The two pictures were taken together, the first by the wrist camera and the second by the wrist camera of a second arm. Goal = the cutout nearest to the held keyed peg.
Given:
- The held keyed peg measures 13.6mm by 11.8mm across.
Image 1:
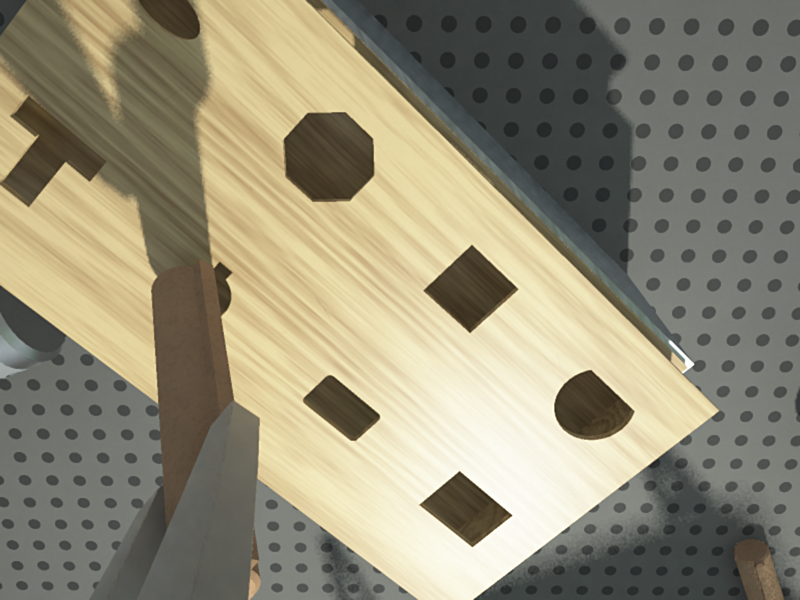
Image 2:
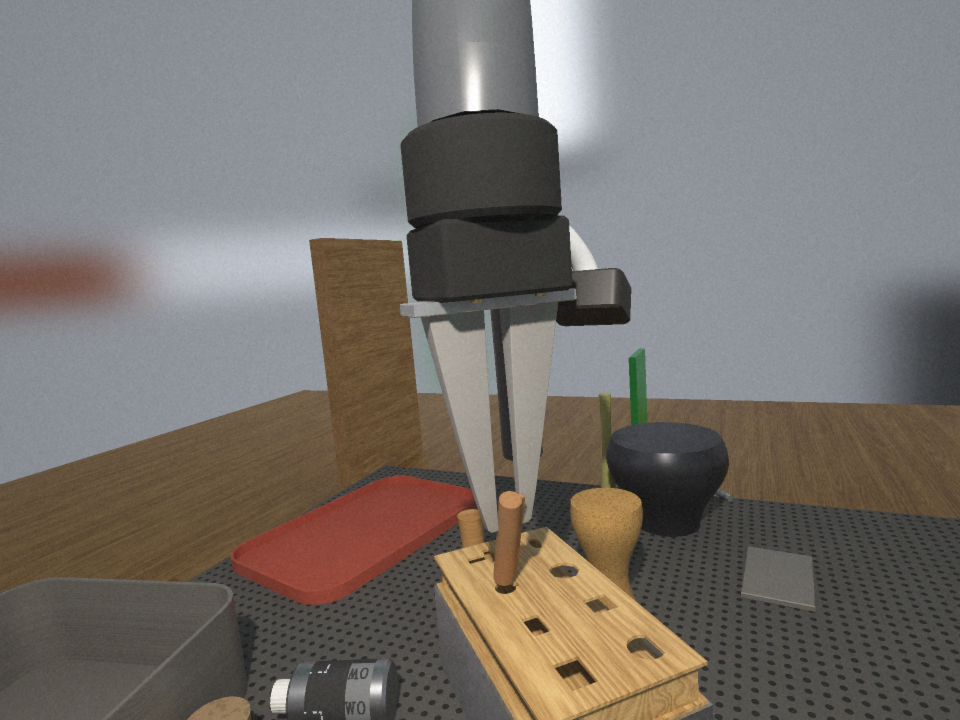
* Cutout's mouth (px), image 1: (201, 293)
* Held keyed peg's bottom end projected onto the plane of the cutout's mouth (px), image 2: (504, 584)
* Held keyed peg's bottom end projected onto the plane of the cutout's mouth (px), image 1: (188, 279)

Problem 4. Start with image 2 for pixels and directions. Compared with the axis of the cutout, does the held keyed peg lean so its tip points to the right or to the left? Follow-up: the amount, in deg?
Left, 6.0°

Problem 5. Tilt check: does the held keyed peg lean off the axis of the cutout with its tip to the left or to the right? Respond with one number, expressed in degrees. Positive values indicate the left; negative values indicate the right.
+6.0
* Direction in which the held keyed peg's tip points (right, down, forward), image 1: [-0.27, -0.66, 0.71]
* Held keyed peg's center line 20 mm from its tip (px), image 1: (191, 362)
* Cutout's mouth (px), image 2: (505, 587)
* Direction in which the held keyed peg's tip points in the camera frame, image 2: [-0.03, 0.84, 0.54]
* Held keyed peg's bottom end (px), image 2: (503, 577)

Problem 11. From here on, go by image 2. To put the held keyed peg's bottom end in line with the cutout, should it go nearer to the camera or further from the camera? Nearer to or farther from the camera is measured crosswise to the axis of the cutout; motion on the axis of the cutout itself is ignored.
Nearer

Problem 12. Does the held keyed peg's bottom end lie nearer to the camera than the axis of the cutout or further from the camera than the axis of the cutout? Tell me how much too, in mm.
Further, 3.6 mm

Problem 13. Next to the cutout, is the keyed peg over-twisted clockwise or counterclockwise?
counterclockwise

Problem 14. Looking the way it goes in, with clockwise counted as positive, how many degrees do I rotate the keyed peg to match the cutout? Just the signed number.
+4.7

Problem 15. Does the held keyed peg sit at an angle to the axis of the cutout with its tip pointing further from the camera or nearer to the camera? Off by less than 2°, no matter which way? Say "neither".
Further

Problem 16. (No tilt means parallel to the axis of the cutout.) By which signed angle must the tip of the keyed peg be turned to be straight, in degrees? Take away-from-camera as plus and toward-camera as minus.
-24.2°
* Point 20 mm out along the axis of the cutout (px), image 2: (502, 554)
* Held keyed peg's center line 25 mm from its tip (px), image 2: (506, 548)

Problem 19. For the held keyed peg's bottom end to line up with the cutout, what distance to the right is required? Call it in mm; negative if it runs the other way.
+0.6

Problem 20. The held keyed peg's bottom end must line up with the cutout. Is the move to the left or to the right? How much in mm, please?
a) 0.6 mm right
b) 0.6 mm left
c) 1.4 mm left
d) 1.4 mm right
a
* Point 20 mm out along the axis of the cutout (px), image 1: (174, 338)
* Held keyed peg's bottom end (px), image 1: (183, 287)
